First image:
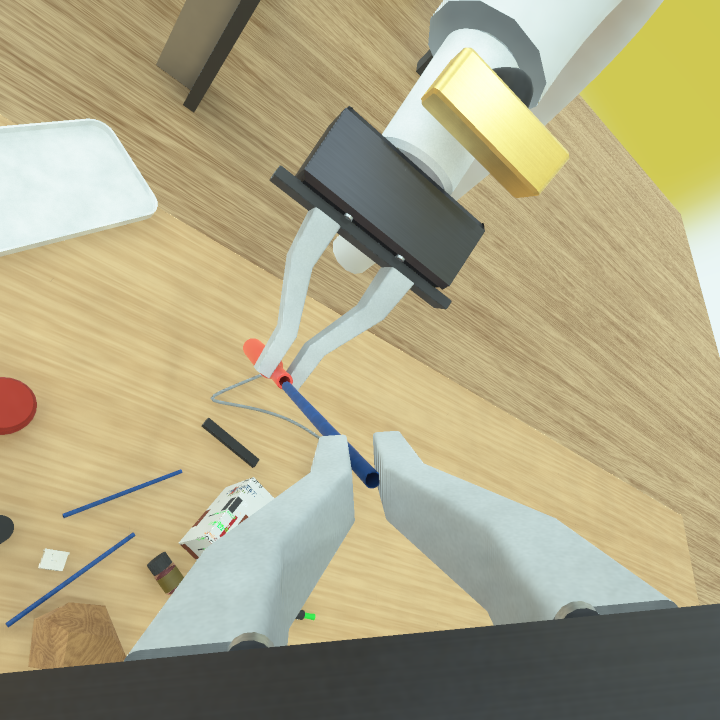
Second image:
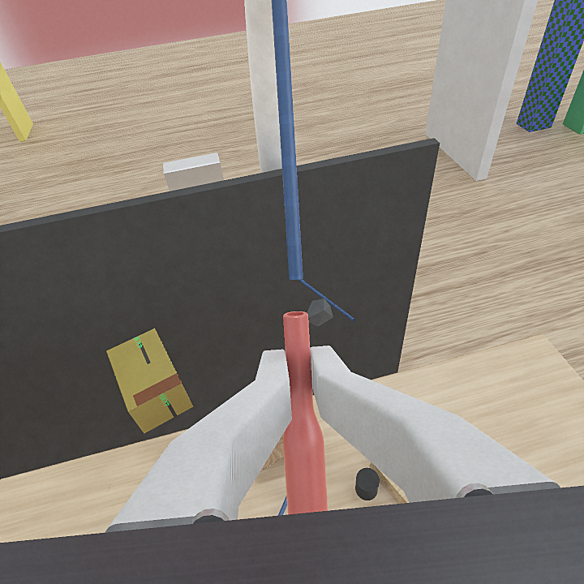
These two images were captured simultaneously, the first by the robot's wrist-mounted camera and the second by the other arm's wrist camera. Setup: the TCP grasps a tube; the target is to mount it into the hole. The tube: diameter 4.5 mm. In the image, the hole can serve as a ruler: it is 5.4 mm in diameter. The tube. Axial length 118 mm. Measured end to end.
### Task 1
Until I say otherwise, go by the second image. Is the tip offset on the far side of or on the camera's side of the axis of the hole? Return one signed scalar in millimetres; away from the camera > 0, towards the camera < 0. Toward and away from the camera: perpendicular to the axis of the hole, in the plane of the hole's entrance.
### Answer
0.8
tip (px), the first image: [286, 386]
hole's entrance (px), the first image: [284, 381]
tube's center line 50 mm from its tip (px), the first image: [311, 412]
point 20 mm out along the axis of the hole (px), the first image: [292, 389]
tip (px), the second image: [296, 278]
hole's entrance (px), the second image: [295, 313]
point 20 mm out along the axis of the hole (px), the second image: [291, 251]
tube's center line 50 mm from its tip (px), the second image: [286, 113]
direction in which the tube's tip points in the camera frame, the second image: [0.06, 0.98, 0.17]
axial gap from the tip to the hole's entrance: 11.3 mm
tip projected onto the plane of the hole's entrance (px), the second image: [298, 313]
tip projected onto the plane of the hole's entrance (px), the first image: [282, 381]
